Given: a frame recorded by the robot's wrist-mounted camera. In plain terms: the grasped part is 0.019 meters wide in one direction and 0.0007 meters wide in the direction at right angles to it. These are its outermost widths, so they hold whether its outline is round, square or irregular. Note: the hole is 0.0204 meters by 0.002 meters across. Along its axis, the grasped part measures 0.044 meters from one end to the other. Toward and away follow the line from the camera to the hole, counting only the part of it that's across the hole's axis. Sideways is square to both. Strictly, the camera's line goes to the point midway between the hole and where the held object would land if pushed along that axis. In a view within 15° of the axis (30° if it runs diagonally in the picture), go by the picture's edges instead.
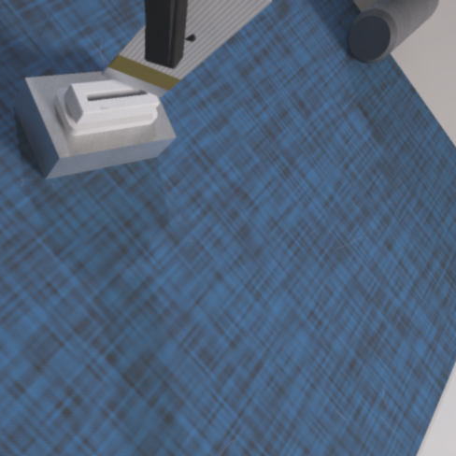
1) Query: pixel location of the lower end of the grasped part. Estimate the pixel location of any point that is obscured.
[132, 85]
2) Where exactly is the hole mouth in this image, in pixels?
[117, 93]
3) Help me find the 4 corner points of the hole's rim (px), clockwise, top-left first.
[85, 93], [144, 87], [147, 93], [88, 100]
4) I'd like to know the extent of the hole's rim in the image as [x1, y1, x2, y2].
[85, 87, 147, 100]
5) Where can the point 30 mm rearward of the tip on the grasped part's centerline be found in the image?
[197, 21]
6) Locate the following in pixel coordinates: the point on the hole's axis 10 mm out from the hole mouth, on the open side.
[134, 70]
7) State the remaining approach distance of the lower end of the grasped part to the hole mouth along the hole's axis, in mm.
3.3 mm
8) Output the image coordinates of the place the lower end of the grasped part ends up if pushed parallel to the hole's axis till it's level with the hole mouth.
[126, 92]
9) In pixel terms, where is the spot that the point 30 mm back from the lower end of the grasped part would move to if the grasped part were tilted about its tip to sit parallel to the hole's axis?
[193, 2]
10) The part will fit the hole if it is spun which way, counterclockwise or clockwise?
counterclockwise
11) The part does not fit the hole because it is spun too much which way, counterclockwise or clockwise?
clockwise
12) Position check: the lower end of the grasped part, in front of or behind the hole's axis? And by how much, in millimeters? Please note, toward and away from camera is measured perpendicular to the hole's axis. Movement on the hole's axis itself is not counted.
Behind, 2.7 mm
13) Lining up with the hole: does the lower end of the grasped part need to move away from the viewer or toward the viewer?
Toward
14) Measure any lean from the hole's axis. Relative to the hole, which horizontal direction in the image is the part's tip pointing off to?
Left
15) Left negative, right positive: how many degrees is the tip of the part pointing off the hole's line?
-6°
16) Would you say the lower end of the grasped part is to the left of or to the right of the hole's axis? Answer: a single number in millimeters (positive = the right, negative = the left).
1.9
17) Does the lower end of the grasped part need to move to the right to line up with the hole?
No
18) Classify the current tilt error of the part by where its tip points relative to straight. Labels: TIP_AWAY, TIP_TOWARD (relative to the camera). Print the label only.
TIP_AWAY
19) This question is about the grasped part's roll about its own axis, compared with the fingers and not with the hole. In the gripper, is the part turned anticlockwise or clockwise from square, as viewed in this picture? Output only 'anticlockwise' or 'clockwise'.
anticlockwise
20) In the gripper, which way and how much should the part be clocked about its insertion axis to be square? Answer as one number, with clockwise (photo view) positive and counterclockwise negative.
32°
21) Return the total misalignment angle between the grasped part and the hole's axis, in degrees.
9°
